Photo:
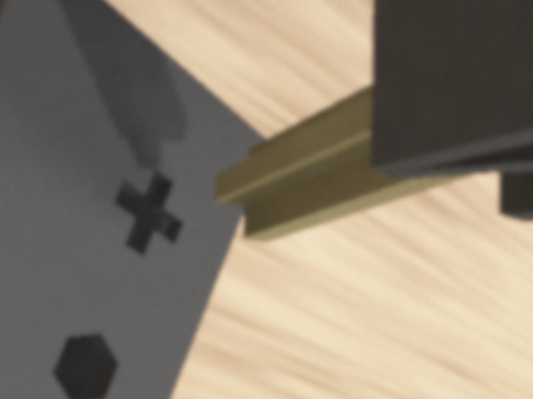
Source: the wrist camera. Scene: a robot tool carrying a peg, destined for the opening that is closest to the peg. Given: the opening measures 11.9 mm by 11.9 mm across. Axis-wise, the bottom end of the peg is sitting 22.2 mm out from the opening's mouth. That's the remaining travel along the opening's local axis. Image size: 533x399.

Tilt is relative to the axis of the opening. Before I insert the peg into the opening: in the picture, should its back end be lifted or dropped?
Dropped
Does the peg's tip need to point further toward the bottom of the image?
No
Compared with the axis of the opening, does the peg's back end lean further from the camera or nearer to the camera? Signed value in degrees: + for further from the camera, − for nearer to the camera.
-20
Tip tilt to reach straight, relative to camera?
20° toward the camera.
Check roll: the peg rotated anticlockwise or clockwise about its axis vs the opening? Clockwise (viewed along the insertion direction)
Anticlockwise
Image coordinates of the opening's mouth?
(149, 213)
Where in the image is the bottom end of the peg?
(257, 195)
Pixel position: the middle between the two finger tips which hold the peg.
(453, 101)
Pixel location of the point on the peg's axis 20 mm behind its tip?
(324, 167)
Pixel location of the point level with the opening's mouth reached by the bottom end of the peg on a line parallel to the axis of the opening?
(149, 193)
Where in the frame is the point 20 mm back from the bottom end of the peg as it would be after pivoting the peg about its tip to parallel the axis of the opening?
(373, 198)
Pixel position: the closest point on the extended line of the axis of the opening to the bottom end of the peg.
(257, 217)
